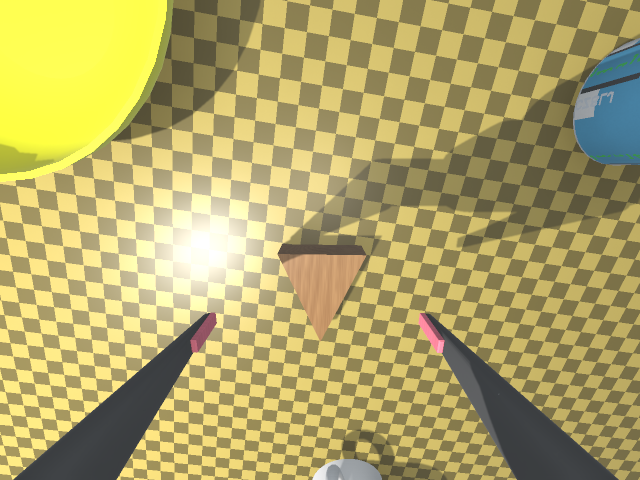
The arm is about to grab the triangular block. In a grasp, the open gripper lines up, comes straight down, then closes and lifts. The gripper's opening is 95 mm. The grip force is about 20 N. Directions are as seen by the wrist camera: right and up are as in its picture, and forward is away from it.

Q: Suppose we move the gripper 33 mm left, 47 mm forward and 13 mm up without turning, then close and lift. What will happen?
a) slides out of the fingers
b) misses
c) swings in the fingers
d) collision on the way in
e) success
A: d
